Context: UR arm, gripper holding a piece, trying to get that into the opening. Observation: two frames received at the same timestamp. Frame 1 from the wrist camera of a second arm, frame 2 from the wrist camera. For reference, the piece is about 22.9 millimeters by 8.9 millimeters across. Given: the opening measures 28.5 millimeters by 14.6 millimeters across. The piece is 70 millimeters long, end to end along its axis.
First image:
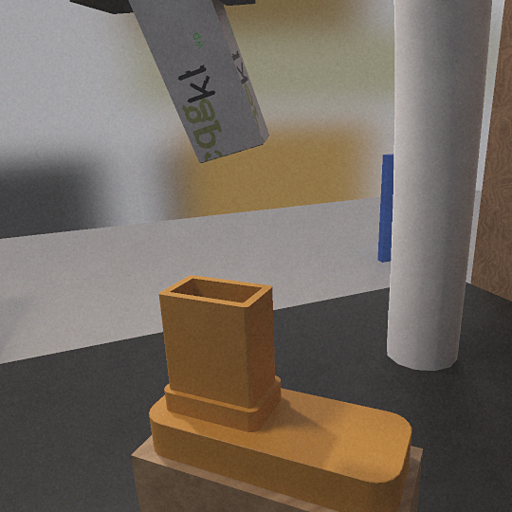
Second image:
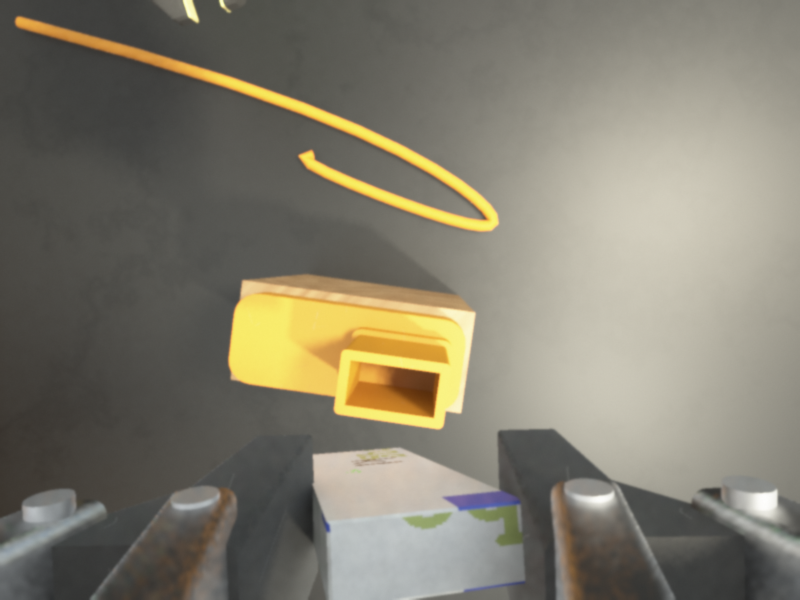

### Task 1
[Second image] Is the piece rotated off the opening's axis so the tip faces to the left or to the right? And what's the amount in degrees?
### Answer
10 degrees left
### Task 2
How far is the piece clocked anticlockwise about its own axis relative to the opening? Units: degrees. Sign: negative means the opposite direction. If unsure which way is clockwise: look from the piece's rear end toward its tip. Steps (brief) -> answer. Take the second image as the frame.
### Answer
Across its tip, its midline runs from (302, 475) to (400, 467)
Matched to the opening, that would run from (302, 466) to (400, 475)
So it's rolled about 10° anticlockwise
=> 10
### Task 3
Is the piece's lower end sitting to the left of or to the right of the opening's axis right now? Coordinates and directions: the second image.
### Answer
left
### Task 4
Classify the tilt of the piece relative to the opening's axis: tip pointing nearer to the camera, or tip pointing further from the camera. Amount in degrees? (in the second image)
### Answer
18 degrees further
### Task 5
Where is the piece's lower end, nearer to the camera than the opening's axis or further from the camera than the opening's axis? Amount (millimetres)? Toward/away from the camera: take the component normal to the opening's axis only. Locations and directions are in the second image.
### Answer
10.3 mm further
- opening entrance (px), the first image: (216, 289)
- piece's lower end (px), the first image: (234, 150)
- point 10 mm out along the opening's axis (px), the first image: (214, 262)
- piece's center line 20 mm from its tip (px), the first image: (210, 88)
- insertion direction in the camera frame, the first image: [0.02, 0.94, 0.34]
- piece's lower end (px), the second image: (352, 471)
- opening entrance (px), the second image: (392, 389)
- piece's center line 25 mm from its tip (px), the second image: (368, 488)
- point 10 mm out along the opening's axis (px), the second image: (390, 396)
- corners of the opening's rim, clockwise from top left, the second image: (350, 359), (440, 372), (434, 418), (344, 405)
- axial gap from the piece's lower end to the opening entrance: 46.1 mm
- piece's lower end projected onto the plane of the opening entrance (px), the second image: (372, 416)
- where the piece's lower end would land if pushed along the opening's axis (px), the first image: (242, 282)
